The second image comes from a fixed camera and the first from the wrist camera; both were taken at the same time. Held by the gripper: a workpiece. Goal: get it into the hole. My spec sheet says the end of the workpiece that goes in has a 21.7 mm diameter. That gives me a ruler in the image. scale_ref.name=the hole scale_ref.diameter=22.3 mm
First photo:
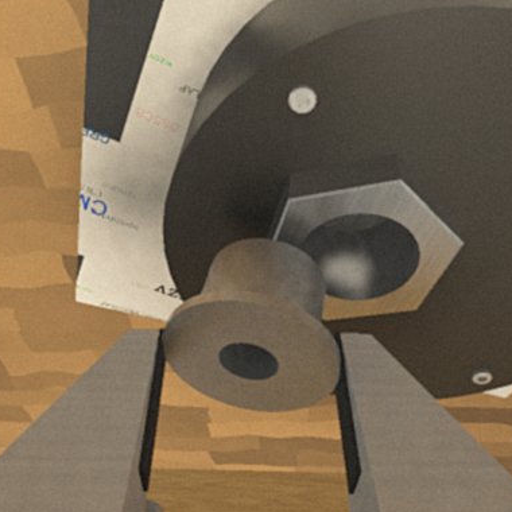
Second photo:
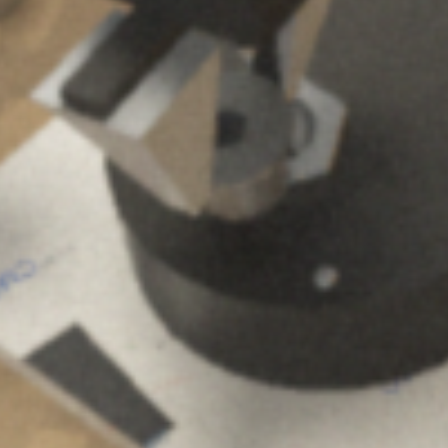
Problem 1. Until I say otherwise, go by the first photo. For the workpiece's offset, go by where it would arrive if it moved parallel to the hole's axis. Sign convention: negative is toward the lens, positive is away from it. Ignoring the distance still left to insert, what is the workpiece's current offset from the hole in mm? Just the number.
2.3

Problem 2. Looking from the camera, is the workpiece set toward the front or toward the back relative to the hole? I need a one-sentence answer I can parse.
It is set toward the back.

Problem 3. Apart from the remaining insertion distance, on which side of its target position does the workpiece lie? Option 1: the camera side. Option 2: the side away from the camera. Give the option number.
2

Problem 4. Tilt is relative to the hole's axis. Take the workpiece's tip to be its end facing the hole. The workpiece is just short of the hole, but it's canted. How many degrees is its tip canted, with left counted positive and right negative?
-6°

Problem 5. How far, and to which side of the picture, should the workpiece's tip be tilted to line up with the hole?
6° to the left

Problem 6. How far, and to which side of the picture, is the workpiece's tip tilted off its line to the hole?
6° to the right

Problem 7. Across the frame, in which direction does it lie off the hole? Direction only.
left

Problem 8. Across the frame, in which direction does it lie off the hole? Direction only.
left
